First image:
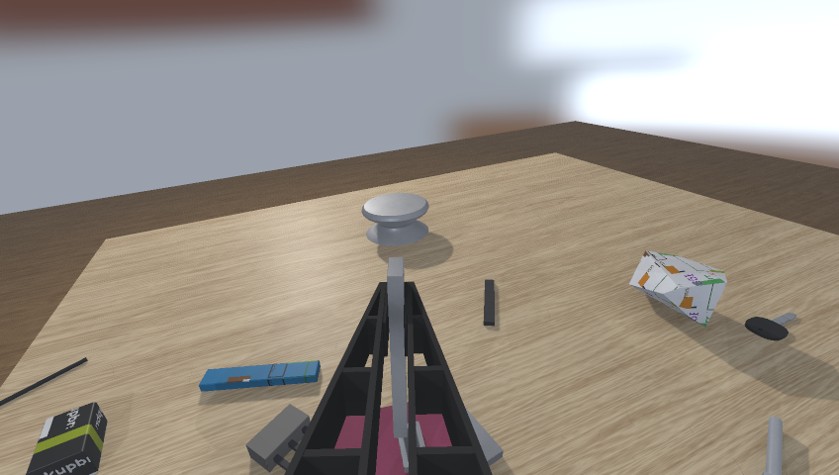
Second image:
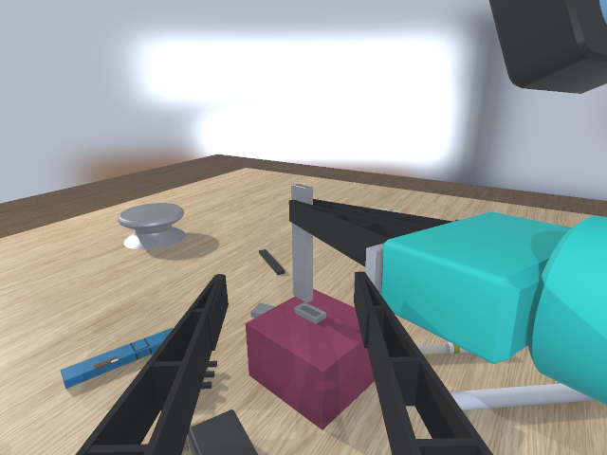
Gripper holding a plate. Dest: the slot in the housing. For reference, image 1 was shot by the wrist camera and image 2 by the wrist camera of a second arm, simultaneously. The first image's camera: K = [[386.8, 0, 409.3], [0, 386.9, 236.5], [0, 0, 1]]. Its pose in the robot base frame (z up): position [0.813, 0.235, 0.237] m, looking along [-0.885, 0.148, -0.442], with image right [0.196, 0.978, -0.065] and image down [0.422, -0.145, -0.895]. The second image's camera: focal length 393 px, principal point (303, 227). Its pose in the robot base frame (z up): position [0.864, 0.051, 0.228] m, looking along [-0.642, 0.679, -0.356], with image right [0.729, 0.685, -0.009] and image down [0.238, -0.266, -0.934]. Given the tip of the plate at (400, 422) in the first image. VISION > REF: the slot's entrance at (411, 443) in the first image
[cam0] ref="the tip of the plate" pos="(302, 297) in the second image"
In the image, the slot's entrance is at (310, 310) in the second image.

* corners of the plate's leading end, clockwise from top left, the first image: (394, 408), (407, 408), (407, 437), (393, 438)
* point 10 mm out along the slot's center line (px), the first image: (410, 429)
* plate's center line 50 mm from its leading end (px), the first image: (398, 341)
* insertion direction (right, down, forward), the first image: [0.07, 0.89, 0.44]
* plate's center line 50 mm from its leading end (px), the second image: (302, 236)
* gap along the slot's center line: 12.0 mm
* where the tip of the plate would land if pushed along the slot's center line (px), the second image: (303, 310)
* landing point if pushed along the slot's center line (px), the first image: (402, 438)

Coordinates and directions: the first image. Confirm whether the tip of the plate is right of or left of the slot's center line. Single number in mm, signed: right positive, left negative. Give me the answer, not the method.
-4.5

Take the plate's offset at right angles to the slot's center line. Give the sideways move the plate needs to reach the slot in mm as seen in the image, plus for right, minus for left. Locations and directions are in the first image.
+4.5 mm

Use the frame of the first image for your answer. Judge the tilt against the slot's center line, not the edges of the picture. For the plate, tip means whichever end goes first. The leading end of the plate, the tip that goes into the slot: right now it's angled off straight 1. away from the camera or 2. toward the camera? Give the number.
2

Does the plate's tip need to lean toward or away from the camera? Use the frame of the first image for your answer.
It needs to lean away from the camera.

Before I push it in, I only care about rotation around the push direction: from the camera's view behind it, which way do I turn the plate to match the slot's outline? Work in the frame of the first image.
Counterclockwise

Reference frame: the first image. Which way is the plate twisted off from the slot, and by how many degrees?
Clockwise, 11°

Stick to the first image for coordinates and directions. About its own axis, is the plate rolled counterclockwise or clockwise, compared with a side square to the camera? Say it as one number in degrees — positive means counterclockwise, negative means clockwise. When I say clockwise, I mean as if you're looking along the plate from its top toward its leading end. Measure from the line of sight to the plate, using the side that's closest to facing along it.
-2

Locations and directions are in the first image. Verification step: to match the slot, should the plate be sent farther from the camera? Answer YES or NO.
NO
